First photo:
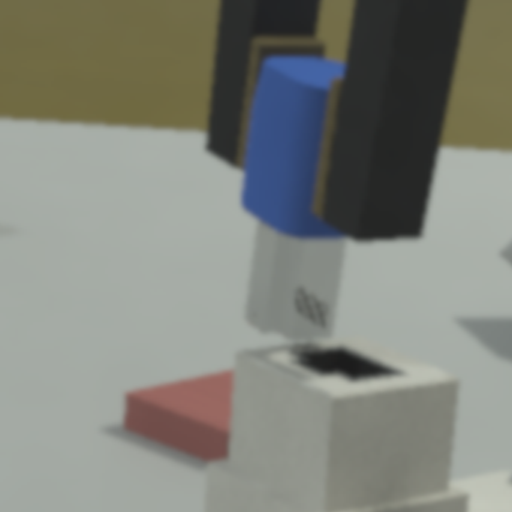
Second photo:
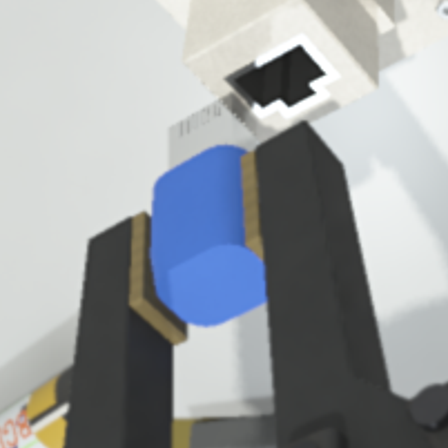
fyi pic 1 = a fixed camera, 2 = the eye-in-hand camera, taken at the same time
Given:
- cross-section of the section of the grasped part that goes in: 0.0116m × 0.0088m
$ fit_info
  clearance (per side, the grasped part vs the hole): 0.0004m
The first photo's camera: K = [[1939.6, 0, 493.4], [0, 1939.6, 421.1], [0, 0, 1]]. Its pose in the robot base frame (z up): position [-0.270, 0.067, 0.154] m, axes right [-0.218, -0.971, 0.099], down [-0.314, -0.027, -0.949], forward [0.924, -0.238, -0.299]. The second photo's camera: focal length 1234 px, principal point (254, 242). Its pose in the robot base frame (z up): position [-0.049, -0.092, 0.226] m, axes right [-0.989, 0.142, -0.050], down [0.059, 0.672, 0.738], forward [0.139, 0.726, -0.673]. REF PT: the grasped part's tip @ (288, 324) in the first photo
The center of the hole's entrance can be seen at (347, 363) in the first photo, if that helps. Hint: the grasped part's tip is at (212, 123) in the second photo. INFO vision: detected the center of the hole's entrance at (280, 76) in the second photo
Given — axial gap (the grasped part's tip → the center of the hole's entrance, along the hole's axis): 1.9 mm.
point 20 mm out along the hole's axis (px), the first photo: (359, 214)
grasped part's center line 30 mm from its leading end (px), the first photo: (318, 110)
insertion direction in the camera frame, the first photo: [-0.10, 0.95, 0.30]
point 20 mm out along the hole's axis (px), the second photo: (275, 170)
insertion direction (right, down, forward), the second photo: [0.05, -0.74, 0.67]
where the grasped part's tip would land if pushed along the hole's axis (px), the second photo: (213, 115)
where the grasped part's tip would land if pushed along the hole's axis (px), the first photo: (287, 337)
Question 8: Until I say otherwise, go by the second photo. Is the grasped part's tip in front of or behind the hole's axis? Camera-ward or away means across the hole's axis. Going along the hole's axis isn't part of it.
behind
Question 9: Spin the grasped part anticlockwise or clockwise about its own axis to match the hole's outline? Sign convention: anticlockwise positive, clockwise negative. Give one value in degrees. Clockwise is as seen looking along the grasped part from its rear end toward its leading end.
+3
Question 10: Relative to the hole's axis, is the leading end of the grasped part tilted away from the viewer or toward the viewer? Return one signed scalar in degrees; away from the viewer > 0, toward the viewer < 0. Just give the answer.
+4
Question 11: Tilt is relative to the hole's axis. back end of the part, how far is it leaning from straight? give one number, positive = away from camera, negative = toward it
-4°
